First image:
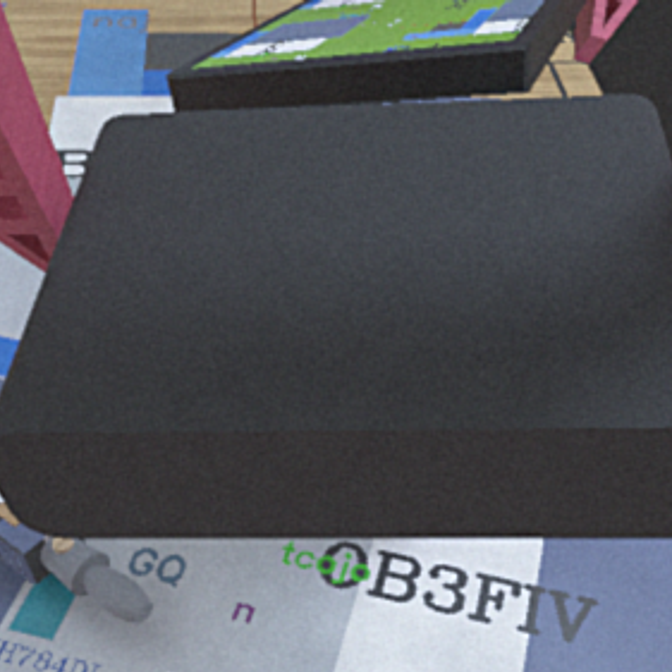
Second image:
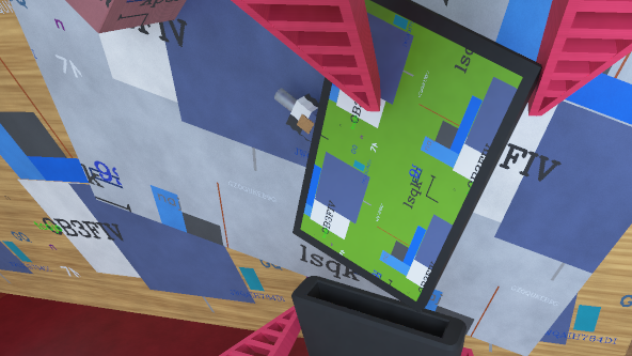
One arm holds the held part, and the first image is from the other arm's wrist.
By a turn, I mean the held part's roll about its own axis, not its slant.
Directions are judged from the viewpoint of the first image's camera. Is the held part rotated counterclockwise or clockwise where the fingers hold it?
counterclockwise
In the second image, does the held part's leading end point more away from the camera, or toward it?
away
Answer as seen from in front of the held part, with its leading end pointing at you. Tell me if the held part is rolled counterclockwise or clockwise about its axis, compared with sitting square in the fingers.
counterclockwise
